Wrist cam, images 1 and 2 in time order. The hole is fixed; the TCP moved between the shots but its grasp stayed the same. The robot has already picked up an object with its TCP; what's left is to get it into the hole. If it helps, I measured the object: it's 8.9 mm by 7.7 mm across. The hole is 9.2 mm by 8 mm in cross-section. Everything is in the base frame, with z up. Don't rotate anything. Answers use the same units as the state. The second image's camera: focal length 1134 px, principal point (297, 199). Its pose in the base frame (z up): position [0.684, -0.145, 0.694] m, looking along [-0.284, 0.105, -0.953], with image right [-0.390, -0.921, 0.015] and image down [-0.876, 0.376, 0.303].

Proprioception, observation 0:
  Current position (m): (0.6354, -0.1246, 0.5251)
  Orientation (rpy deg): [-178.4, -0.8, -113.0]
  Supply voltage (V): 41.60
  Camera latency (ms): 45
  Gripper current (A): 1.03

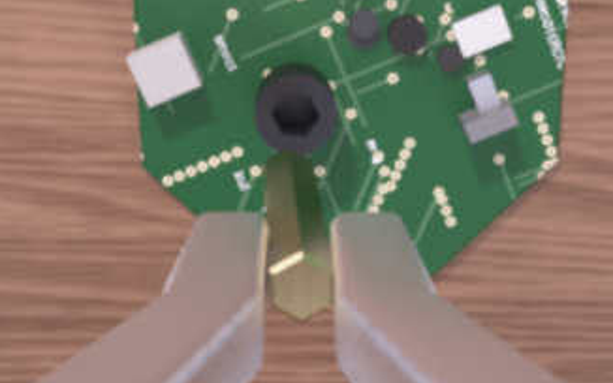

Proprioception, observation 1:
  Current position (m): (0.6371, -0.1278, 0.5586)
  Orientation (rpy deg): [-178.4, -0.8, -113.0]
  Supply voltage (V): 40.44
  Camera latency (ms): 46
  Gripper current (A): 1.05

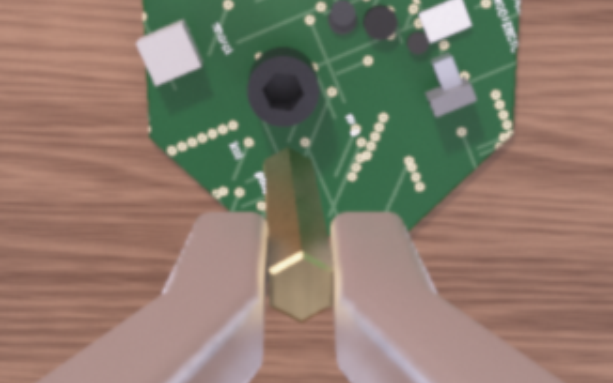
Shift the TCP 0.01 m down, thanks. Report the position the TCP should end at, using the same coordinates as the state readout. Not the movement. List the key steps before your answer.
Now at (0.6371, -0.1278, 0.5586)
Move by (0.0000, 0.0000, -0.0100)
x: 0.6371 + 0.0000 = 0.6371
y: -0.1278 + 0.0000 = -0.1278
z: 0.5586 - 0.0100 = 0.5486
So: (0.6371, -0.1278, 0.5486)
